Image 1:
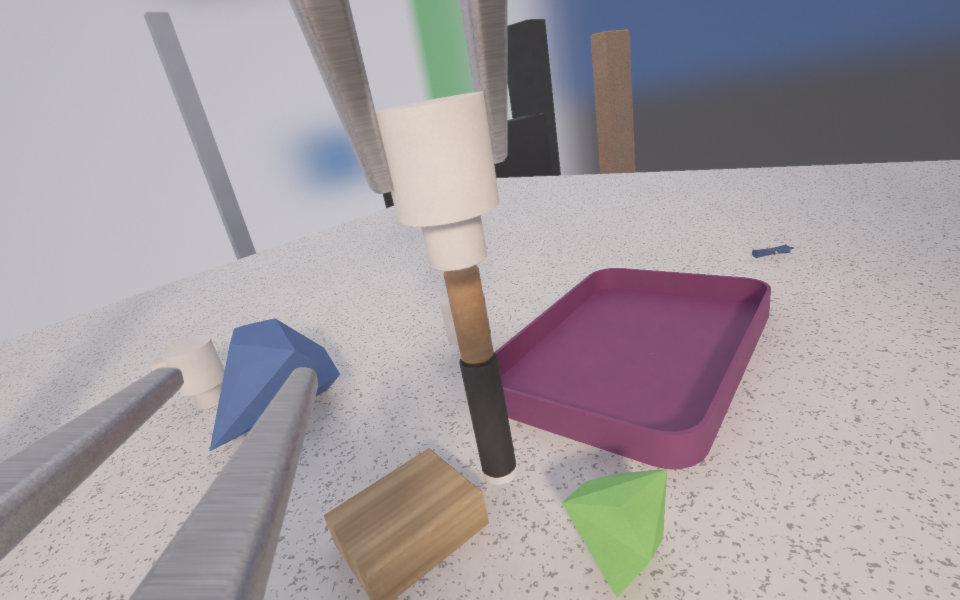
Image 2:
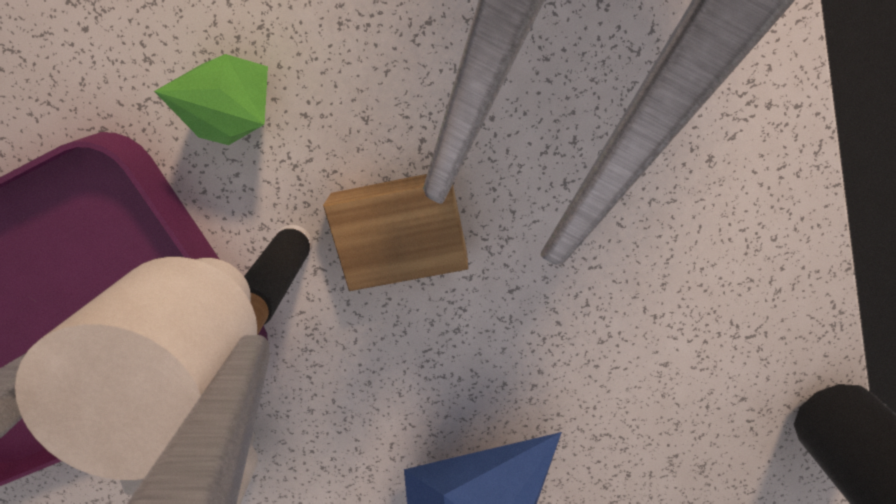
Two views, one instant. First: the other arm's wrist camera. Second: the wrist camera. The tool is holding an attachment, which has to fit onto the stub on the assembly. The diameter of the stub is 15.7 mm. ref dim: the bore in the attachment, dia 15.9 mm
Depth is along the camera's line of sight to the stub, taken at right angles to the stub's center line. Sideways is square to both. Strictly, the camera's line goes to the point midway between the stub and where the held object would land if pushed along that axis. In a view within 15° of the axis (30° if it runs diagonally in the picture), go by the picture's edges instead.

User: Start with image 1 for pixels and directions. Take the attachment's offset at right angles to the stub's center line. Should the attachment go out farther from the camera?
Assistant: Yes

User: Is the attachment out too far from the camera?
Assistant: No

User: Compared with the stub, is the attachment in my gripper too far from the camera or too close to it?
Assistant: It's too close to the camera.

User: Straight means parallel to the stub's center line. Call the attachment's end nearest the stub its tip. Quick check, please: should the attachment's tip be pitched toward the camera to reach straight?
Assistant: Yes

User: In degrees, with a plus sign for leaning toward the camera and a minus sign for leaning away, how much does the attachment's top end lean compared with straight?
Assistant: +3°
